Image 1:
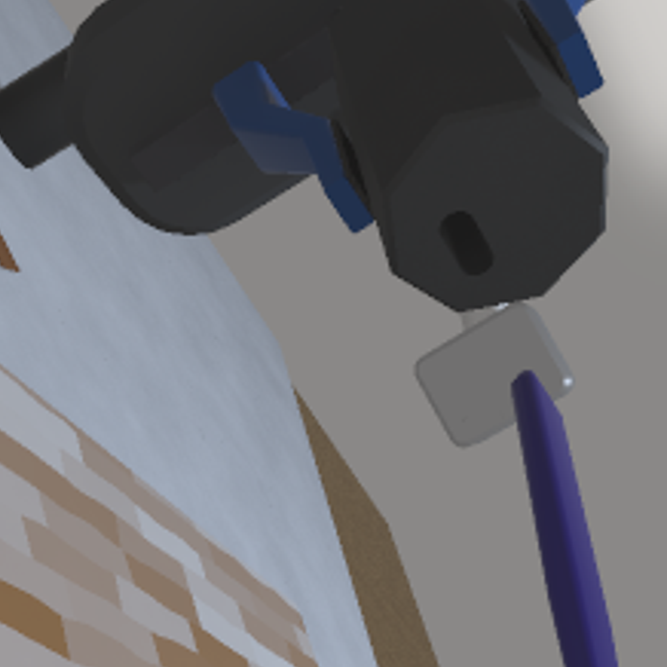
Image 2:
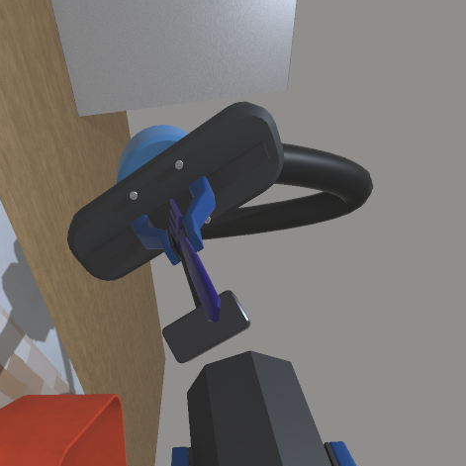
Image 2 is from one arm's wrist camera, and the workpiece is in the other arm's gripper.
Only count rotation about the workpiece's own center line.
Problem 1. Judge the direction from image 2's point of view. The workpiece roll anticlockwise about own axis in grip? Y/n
no
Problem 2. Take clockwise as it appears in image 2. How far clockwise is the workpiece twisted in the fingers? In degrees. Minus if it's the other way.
32
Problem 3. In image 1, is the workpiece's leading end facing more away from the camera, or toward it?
away
